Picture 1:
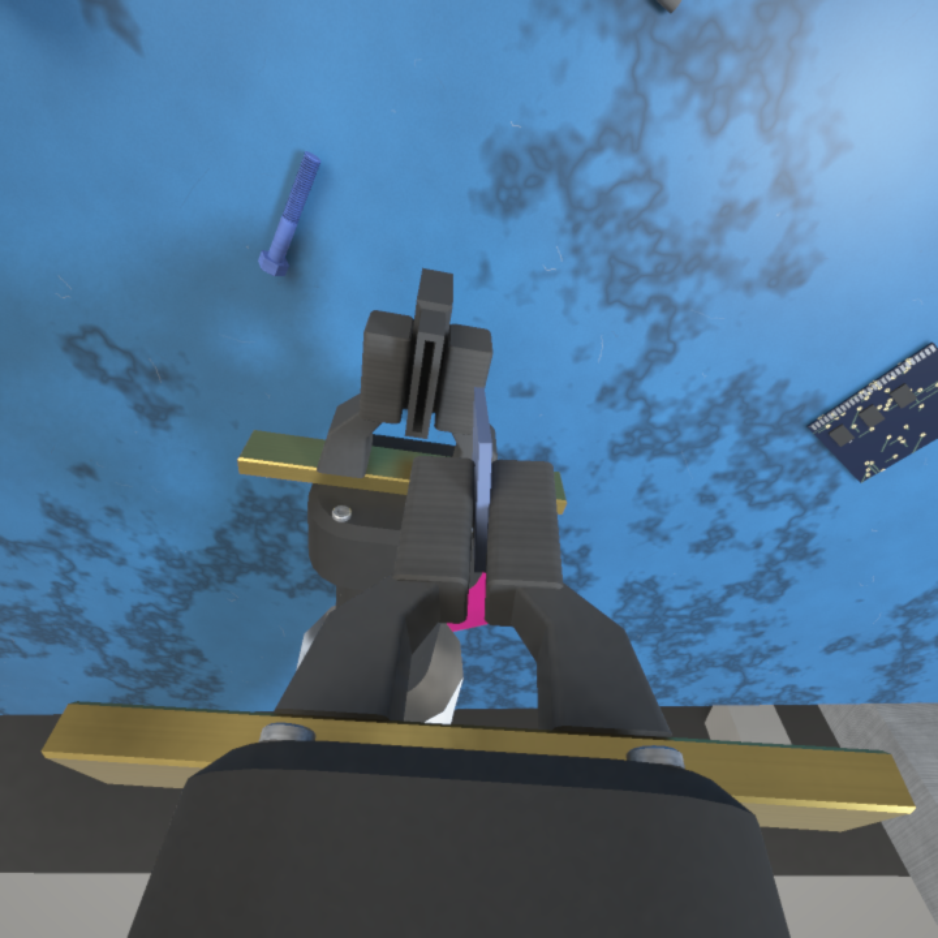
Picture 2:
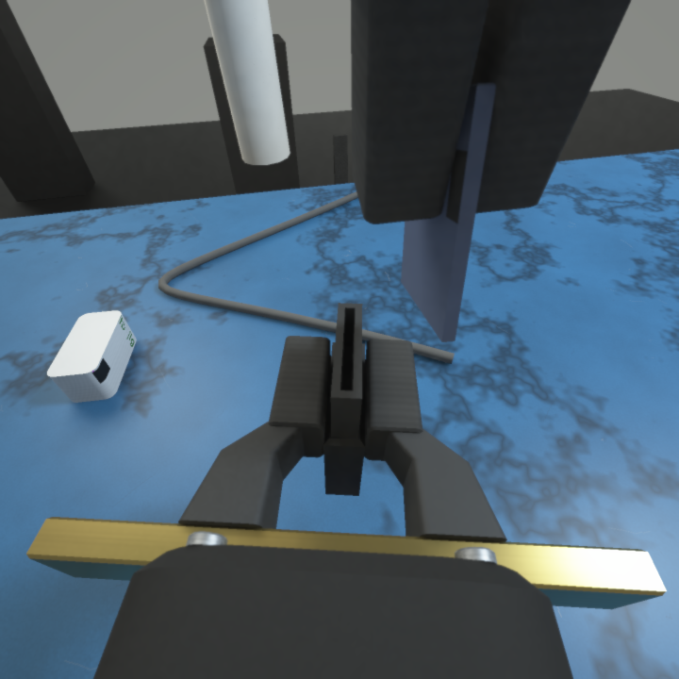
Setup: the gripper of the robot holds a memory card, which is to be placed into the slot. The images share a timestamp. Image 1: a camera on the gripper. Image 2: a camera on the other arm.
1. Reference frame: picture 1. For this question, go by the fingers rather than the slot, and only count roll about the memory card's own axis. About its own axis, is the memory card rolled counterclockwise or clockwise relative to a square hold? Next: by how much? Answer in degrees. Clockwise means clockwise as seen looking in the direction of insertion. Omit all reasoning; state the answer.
counterclockwise, 1°
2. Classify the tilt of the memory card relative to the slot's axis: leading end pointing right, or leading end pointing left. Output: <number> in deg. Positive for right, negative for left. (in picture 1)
1
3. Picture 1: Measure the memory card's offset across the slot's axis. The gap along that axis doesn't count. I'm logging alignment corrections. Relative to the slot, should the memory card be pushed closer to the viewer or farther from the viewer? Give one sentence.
It should be pushed closer to the viewer.
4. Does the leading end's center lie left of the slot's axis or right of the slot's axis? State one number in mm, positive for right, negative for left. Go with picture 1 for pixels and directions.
12.6
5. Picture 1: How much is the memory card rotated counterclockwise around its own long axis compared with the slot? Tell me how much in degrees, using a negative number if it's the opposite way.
9
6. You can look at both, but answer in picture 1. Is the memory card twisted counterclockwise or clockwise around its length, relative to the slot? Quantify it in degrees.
counterclockwise, 9°
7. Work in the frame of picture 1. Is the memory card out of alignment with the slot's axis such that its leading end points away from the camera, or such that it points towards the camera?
away
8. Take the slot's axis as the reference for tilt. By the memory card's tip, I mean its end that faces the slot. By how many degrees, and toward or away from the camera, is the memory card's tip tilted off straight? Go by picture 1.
14 degrees, away from the camera.
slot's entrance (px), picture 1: (423, 389)
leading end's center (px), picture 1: (477, 440)
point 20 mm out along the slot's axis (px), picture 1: (417, 438)
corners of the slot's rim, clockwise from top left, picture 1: (424, 340), (435, 342), (421, 433), (412, 431)
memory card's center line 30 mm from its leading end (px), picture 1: (482, 506)
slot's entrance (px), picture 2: (348, 344)
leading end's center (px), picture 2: (423, 307)
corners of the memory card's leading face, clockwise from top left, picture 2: (400, 282), (410, 282), (455, 342), (441, 343)
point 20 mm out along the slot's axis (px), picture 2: (351, 263)
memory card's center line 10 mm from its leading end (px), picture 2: (429, 253)
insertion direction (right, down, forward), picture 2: [-0.01, 0.71, 0.70]
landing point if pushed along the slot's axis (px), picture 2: (412, 357)
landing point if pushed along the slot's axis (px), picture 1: (475, 409)
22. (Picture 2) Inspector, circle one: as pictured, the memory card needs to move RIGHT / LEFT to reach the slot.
Left
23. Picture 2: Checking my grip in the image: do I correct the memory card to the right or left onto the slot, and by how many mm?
Left, 13.4 mm
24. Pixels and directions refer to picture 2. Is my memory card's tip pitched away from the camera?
No.
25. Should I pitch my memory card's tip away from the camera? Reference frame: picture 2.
Yes.
